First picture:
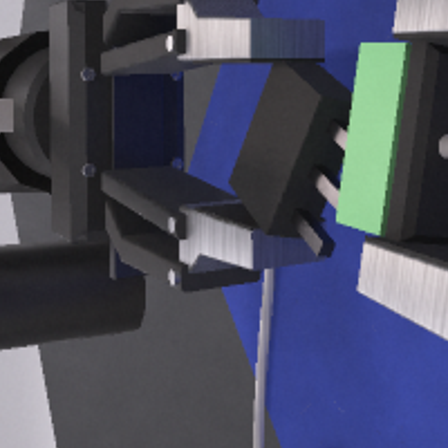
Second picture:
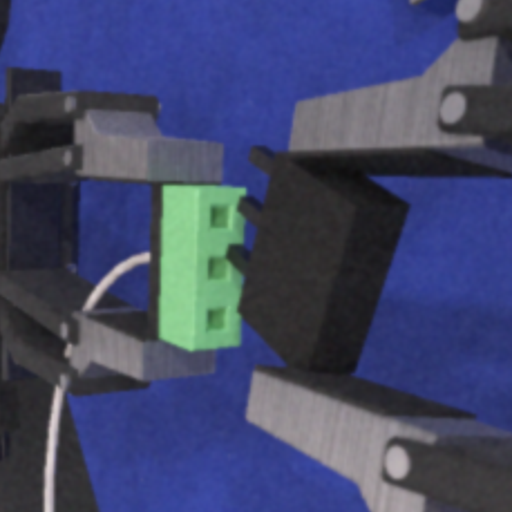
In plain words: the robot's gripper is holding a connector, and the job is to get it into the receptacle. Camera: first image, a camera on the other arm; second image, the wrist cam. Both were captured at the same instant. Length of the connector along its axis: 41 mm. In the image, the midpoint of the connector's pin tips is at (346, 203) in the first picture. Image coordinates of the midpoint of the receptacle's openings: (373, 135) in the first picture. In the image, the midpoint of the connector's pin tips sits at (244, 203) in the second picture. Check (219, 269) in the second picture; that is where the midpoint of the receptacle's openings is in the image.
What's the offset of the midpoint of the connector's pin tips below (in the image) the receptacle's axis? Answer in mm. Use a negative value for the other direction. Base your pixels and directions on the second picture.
-15.7

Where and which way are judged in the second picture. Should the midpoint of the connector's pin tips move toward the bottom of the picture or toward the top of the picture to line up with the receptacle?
down

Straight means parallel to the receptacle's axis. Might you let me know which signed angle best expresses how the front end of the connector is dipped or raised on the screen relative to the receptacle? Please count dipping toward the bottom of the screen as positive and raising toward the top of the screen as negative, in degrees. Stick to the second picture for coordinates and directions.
-22°

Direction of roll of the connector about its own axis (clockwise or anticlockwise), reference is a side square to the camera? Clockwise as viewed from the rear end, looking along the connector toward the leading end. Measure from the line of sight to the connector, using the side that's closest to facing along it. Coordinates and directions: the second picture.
anticlockwise

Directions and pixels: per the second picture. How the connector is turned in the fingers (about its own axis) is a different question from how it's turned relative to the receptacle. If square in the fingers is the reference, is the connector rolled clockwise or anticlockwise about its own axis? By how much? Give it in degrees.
anticlockwise, 12°

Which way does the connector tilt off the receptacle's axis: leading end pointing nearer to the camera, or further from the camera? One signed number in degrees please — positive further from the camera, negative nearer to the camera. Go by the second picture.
-3

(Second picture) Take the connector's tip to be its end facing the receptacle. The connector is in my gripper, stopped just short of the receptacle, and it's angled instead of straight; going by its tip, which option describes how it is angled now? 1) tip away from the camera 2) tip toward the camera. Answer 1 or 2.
2

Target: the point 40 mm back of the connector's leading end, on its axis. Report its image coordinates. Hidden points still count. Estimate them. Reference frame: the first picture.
(274, 124)

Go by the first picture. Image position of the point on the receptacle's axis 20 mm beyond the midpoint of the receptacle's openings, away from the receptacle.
(322, 128)

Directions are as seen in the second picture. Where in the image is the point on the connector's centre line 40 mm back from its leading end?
(353, 294)

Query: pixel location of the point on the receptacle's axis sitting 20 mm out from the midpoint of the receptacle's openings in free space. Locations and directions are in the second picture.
(270, 280)

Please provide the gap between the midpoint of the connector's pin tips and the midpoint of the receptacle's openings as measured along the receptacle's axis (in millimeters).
7.8 mm

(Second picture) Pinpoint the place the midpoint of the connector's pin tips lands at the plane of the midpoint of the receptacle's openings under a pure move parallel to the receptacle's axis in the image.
(225, 201)

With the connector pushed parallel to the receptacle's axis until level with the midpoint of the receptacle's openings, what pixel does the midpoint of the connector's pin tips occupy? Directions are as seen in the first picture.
(366, 209)
